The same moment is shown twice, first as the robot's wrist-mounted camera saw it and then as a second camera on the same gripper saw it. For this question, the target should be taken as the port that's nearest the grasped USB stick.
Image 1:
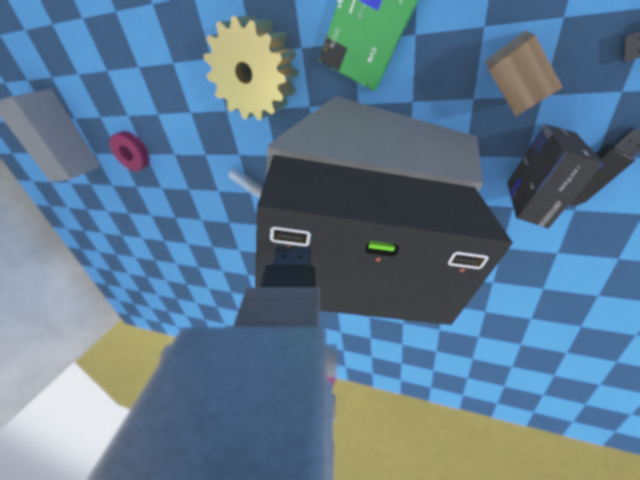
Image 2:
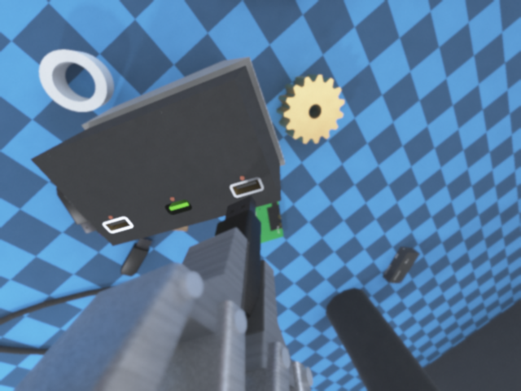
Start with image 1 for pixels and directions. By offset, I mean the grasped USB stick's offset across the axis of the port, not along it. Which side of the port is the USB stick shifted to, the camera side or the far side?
The camera side, 1.8 mm.
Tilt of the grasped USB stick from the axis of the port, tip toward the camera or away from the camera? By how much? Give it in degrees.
Away, 4°
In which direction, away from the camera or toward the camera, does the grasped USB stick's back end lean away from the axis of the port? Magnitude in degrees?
Toward, 4°
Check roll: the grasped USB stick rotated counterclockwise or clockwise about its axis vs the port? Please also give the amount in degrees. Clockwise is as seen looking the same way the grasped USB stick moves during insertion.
Counterclockwise, 10°
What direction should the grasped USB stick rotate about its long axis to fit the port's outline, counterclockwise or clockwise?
Clockwise
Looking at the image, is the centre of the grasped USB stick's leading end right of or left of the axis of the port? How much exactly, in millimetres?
Right, 2.1 mm
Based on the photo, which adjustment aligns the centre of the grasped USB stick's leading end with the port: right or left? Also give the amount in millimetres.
Left, 2.1 mm
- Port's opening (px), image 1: x=290, y=236
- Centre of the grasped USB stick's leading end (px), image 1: x=293, y=251
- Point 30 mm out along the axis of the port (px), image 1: x=280, y=299
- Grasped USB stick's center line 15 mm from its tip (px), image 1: x=289, y=281
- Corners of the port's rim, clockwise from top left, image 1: x=273, y=229, x=307, y=233, x=306, y=244, x=272, y=239
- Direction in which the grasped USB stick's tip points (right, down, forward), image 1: [0.00, -0.61, 0.79]
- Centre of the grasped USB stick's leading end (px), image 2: x=241, y=204
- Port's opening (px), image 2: x=246, y=187
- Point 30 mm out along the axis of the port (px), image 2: x=239, y=231
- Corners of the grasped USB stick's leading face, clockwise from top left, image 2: x=227, y=205, x=251, y=195, x=256, y=202, x=233, y=212
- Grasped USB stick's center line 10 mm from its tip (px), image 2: x=239, y=219
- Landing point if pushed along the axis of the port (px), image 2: x=244, y=192
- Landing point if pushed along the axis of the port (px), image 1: x=296, y=233
